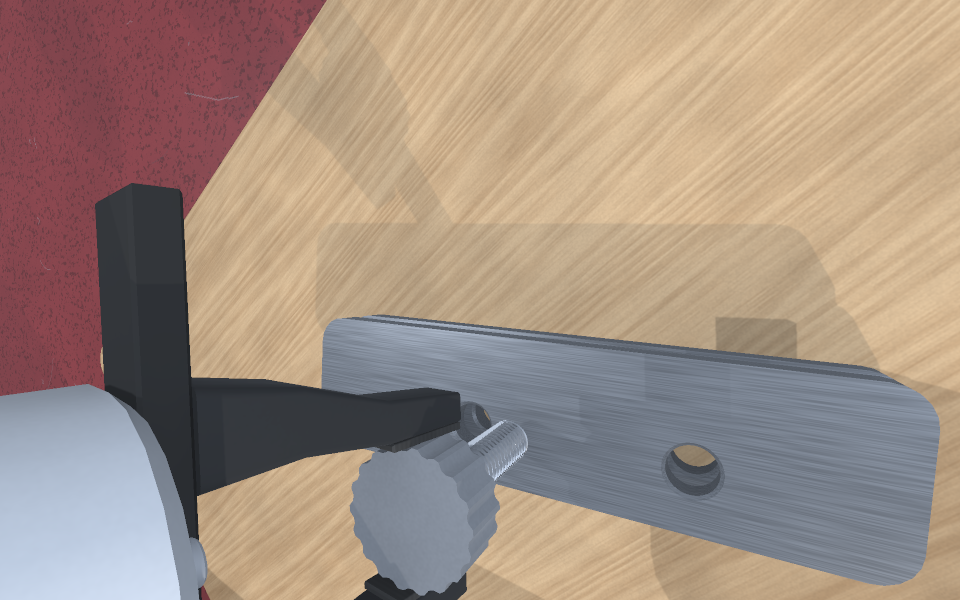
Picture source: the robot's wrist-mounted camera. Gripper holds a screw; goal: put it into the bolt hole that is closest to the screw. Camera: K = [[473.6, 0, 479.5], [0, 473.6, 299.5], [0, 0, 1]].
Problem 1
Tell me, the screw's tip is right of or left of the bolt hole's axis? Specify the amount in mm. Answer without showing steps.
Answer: right, 16.5 mm
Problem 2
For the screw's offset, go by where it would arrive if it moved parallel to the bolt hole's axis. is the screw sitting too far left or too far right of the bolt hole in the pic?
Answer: too far right
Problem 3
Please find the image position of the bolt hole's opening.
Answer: (470, 424)
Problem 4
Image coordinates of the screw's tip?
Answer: (510, 439)
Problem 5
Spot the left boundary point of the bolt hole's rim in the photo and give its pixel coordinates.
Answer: (452, 422)
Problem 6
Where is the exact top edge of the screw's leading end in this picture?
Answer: (510, 420)
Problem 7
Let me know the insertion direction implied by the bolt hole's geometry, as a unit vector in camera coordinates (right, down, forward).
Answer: [0.44, -0.04, 0.90]
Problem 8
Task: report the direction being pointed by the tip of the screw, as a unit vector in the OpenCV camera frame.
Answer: [0.44, -0.04, 0.90]
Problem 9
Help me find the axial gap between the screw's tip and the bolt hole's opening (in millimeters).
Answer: 7.0 mm
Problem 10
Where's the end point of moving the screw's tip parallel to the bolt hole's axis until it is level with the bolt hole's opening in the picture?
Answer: (518, 432)
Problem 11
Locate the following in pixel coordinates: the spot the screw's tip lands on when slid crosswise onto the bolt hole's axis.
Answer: (460, 431)
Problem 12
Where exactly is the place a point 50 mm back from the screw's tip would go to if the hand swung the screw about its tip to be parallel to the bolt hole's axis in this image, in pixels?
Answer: (413, 515)
